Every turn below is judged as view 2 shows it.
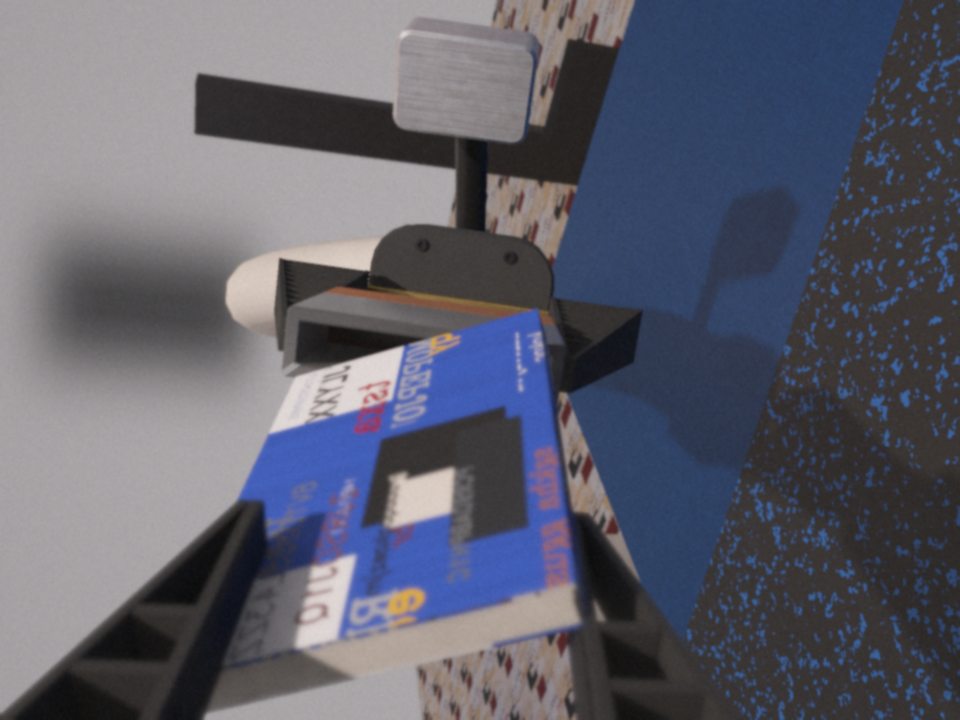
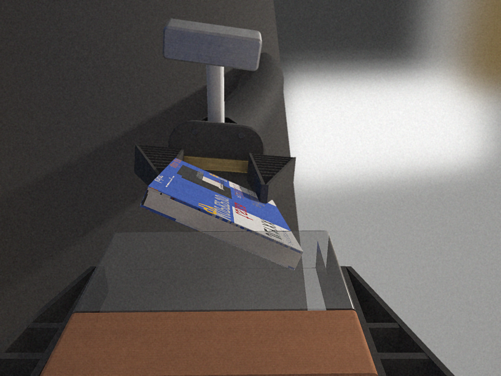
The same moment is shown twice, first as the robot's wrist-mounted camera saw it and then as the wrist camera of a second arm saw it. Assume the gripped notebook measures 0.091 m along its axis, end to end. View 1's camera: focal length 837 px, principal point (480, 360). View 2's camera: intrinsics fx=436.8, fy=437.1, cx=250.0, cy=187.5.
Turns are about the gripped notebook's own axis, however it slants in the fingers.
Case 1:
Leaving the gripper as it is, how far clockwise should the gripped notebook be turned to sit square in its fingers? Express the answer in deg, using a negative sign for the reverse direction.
-19
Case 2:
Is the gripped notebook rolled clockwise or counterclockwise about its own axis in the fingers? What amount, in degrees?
19 deg clockwise
